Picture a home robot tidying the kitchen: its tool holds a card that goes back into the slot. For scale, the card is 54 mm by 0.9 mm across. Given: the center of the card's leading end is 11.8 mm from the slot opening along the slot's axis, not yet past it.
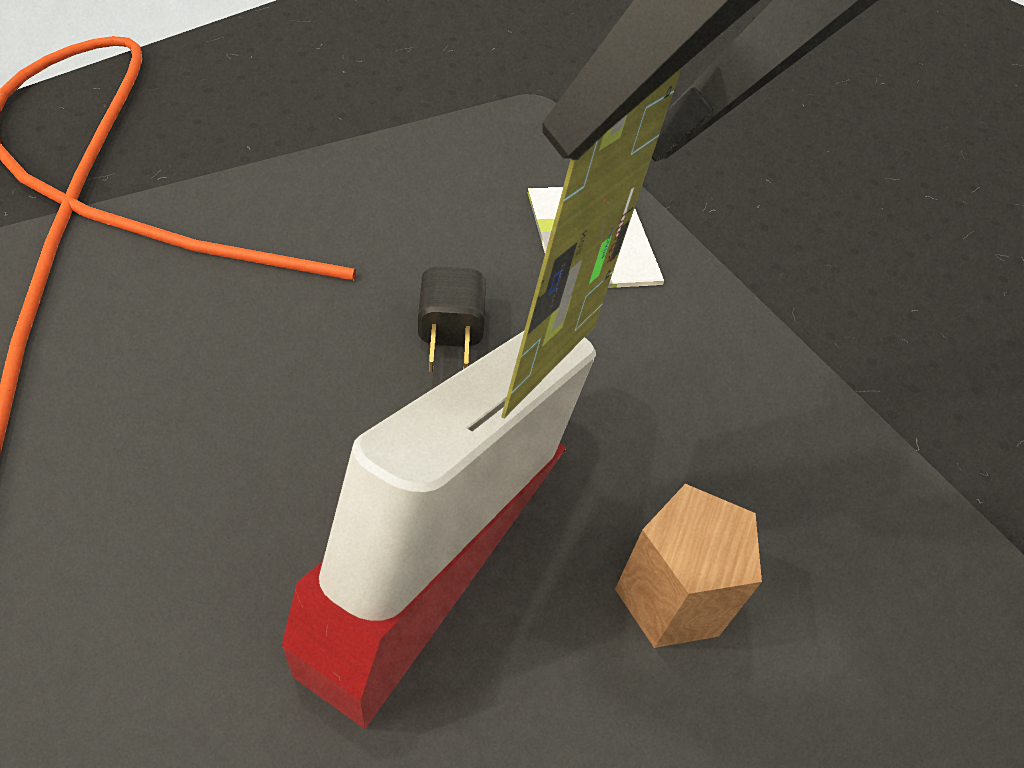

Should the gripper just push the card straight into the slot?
Not yet. Swing the card's back end 3° to the right and 10° further from the camera, pivoting on its tip. Move the card 7 mm to the left and 2 mm further from the camera. Then slide it straight in.
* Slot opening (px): [517, 392]
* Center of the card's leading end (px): [552, 368]
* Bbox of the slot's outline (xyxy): [469, 362, 556, 429]
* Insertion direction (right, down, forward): [-0.30, 0.82, 0.48]
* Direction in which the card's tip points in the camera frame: [-0.21, 0.76, 0.62]
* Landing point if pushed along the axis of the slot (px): [538, 403]
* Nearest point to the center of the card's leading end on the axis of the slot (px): [530, 357]
